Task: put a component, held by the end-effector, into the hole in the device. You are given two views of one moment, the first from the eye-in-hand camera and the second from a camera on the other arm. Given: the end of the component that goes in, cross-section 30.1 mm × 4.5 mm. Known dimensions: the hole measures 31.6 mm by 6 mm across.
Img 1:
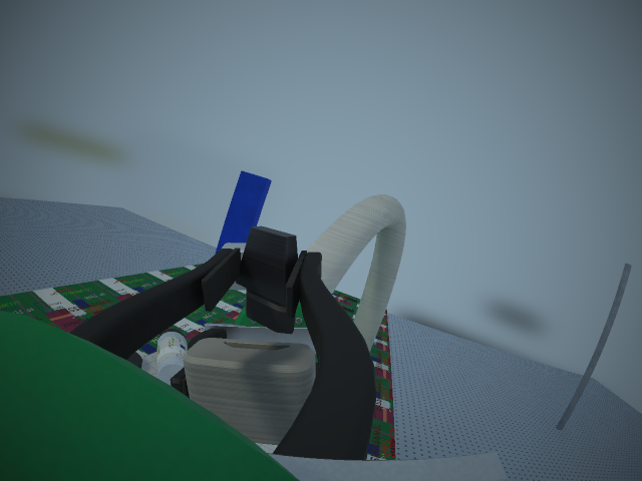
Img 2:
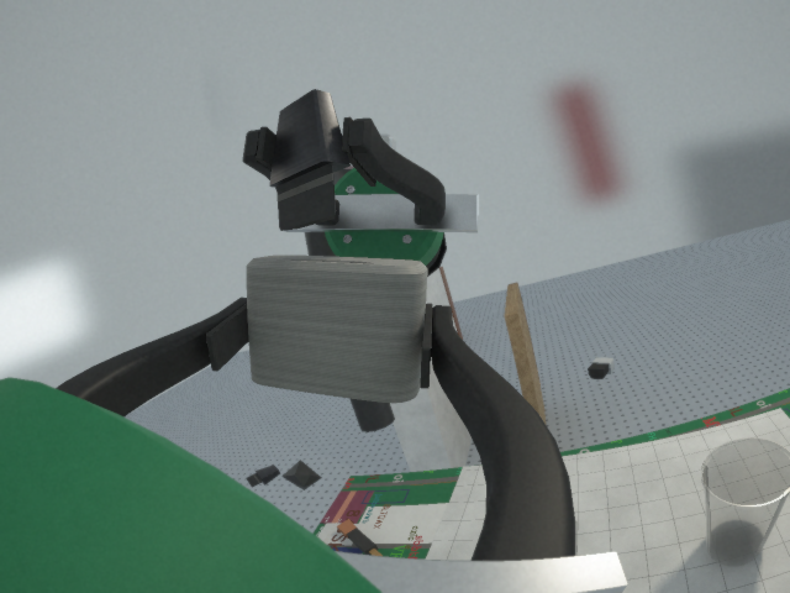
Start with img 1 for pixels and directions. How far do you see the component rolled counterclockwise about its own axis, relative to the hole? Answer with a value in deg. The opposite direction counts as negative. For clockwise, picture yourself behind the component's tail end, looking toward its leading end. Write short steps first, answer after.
Across its leading end, its midline runs from (243, 312) to (287, 334)
Matched to the hole, that would run from (235, 317) to (294, 328)
So it's rolled about 31° clockwise
=> -31

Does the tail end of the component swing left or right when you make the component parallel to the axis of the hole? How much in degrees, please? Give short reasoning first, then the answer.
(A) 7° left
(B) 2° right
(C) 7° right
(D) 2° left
Leading end at (264, 323)
30 mm back along its center line: (270, 258)
If it were straight, that would be at (261, 256)
The difference has a component of 8.0 px right
At about 2.36 px/mm, that's 8.0 / 2.36 = 3.4 mm
Its tail end leans asin(3.4 / 30) = 7° that way, so its leading end points left
=> A

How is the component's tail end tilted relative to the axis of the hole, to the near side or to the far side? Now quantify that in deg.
Near side, 7°
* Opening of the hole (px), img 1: (254, 346)
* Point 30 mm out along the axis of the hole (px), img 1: (251, 282)
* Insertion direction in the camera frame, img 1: [0.00, 0.99, 0.11]
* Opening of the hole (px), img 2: (325, 260)
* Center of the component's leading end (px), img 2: (310, 223)
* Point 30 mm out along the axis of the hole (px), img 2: (328, 164)
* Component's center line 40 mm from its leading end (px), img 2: (304, 107)
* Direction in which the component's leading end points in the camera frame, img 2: [0.09, 0.99, 0.07]
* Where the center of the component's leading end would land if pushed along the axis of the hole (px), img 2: (309, 260)
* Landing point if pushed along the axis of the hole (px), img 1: (265, 346)

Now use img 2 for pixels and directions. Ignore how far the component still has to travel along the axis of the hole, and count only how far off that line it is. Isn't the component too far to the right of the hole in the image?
No

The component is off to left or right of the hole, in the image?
Left
